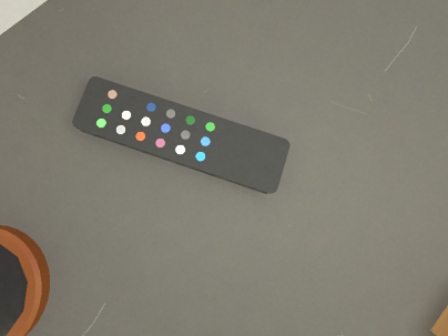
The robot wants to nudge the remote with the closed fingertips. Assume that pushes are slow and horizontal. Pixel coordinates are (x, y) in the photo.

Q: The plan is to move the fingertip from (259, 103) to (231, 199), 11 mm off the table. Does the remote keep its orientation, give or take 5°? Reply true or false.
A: false
